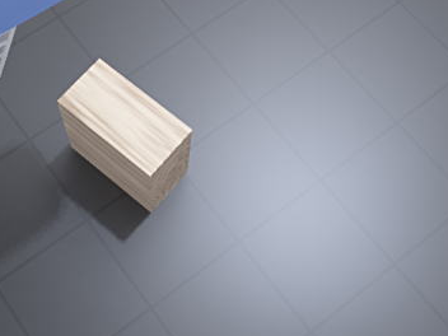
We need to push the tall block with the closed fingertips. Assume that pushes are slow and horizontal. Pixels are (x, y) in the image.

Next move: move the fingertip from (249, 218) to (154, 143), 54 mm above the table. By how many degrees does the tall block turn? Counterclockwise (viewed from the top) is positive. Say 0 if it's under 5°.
0
